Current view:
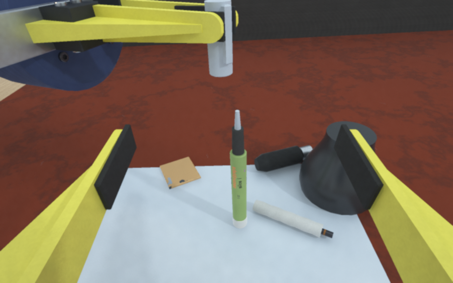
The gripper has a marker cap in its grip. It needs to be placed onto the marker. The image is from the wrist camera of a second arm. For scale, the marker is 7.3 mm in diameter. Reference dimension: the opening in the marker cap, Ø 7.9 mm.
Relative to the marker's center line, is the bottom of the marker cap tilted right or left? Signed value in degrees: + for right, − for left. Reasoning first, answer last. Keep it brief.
Bottom at (221, 73)
20 mm back along its center line: (218, 27)
If it were straight, that would be at (218, 27)
The difference has a component of 0.4 px right
At about 2.36 px/mm, that's 0.4 / 2.36 = 0.2 mm
Its rear end leans asin(0.2 / 20) = 1° that way, so its bottom points left
So: -1
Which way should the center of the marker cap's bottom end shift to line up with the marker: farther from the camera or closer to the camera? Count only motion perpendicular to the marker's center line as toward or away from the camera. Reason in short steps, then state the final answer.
Bottom at (221, 73), marker at (237, 110)
Gap along the axis ≈ 22.7 mm
Pushed straight on, it lands at (223, 115)
Its miss has a component of 4.1 px closer to the camera
Scale that way ≈ 0.93 px/mm
Offset = 4.1 / 0.93 = 4.4 mm
So: Farther
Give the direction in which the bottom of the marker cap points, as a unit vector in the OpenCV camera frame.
[0.04, 0.83, 0.56]
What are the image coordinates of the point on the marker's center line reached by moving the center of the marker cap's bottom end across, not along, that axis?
(236, 69)
